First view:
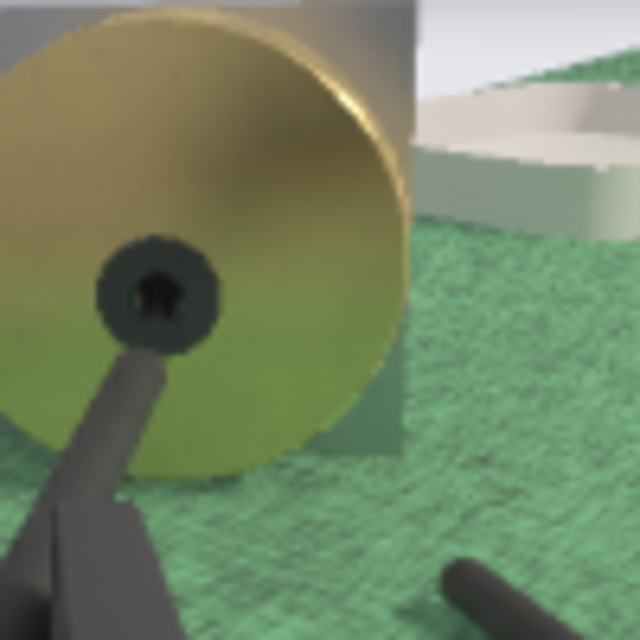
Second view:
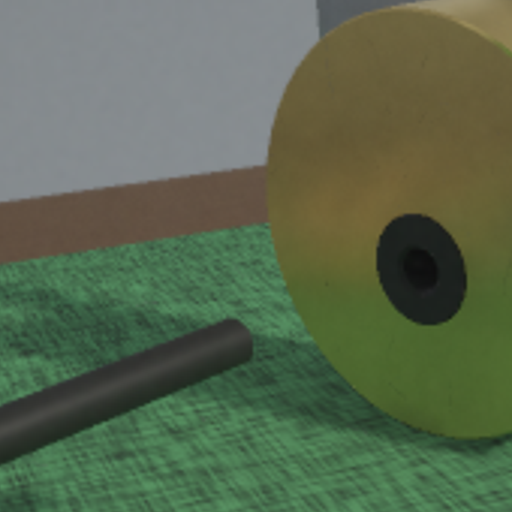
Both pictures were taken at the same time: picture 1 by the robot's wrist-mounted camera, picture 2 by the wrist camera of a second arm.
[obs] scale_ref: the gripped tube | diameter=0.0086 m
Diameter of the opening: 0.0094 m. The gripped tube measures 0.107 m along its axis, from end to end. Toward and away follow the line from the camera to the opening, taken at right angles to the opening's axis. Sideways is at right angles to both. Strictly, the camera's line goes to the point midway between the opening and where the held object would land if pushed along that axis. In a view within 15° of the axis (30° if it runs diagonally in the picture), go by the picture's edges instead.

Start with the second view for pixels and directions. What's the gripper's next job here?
Shift the gripped tube 0.6 mm down in the image and 5.7 mm away from the camera. Then push it straight in.
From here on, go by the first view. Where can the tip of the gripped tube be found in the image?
[138, 373]
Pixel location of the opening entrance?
[157, 298]
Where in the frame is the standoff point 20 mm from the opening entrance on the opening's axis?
[141, 327]
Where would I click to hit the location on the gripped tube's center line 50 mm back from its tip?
[78, 494]
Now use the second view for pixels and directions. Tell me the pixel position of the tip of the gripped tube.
[236, 340]
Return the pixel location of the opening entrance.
[417, 271]
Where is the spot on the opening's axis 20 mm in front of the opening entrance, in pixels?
[353, 297]
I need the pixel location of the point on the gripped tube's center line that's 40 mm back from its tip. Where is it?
[52, 414]
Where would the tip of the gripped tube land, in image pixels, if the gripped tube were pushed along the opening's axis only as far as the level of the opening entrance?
[435, 260]
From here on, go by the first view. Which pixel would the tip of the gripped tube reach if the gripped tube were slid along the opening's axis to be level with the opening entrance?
[183, 284]
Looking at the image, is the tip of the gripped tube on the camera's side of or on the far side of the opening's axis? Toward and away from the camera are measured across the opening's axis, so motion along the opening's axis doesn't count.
camera's side
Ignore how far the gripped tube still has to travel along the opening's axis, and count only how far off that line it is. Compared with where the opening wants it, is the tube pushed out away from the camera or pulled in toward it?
Pulled in
